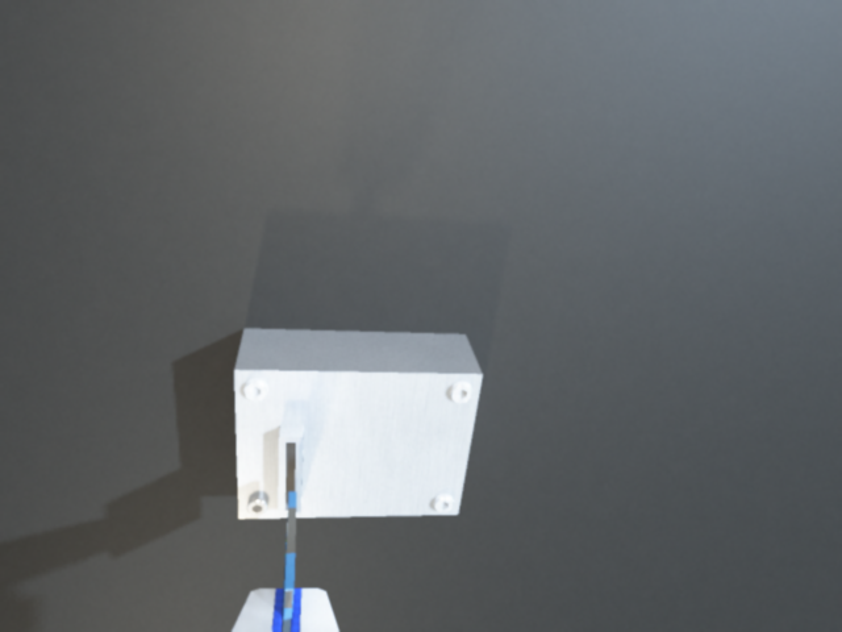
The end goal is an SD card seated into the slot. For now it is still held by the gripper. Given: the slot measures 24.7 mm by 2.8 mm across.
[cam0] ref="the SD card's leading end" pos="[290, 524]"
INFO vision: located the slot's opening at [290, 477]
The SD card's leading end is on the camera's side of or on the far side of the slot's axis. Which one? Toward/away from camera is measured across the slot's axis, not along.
Far side
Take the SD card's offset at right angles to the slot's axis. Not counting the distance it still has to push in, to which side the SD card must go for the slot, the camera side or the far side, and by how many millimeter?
To the camera side, 11.3 mm.
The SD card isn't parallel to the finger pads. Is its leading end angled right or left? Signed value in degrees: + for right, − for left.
-2
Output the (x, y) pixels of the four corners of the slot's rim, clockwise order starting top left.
[285, 442], [296, 442], [294, 510], [284, 510]
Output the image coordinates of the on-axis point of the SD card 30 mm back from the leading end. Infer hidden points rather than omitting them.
[287, 618]
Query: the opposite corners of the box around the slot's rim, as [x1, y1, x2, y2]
[284, 442, 296, 510]
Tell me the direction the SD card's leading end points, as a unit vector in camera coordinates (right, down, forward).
[-0.14, -0.45, 0.88]
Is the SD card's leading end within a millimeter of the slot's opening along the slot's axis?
No
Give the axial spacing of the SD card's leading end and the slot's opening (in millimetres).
6.3 mm
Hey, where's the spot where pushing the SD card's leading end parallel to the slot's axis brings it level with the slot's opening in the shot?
[291, 507]
